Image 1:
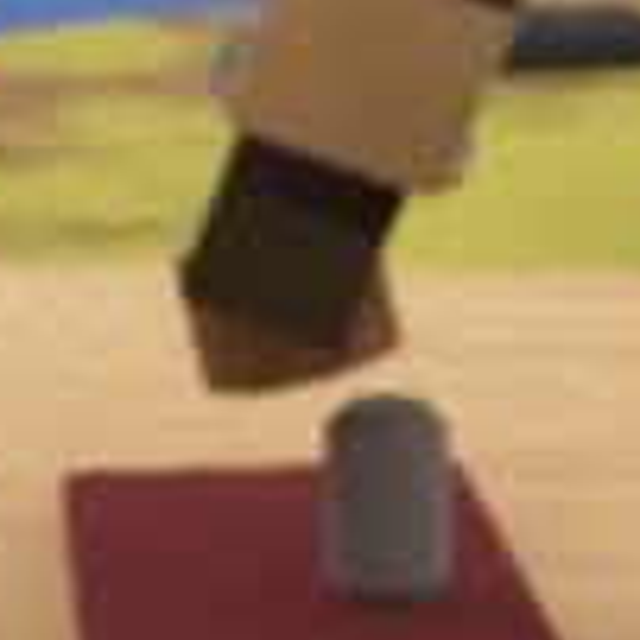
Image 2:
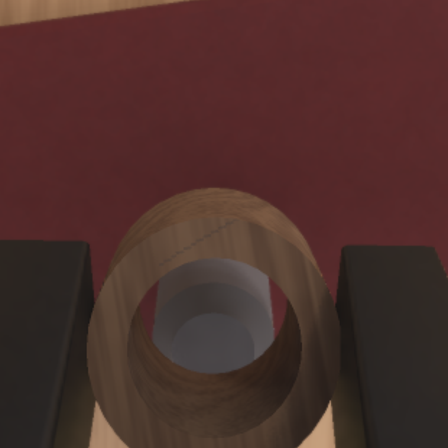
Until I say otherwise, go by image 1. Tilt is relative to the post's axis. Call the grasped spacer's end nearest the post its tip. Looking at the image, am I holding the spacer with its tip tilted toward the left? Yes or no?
No
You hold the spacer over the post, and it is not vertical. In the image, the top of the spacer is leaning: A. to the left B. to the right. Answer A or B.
A
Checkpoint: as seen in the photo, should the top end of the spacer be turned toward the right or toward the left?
right
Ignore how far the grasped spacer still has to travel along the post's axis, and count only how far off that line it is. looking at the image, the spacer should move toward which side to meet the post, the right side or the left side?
the right side
